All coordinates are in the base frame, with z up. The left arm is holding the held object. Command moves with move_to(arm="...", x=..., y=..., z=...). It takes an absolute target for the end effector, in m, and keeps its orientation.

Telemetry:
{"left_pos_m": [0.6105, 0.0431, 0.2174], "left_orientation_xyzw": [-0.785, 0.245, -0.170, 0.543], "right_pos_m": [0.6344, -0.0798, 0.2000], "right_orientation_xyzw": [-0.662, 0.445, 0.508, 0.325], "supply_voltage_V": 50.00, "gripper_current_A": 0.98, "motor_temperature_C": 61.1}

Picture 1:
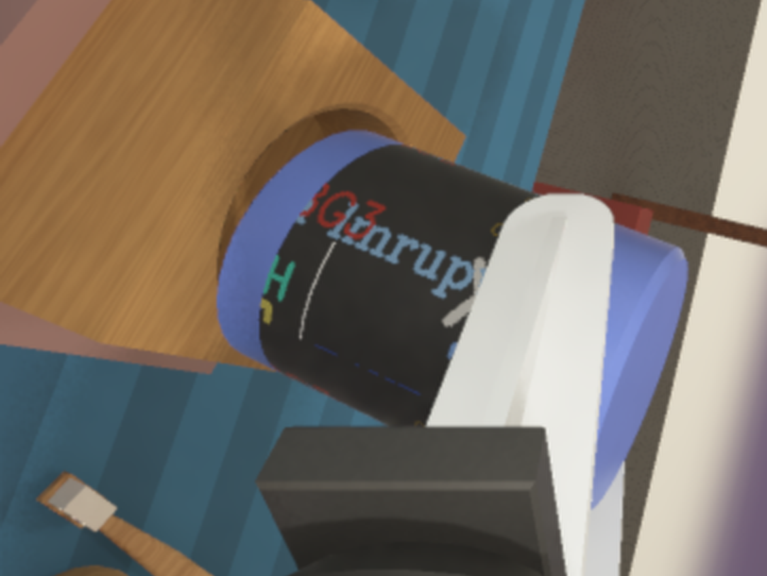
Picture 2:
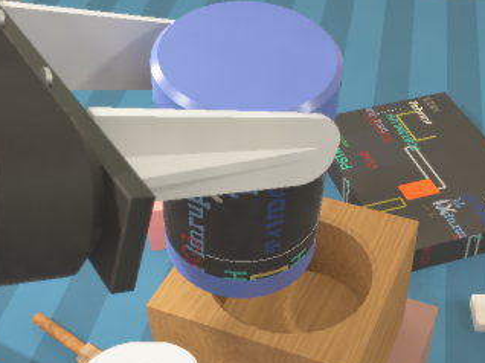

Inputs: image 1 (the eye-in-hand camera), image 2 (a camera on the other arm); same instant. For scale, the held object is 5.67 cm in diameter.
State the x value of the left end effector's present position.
0.6105 m
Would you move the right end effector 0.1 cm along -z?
move_to(arm="right", x=0.6344, y=-0.0798, z=0.1990)
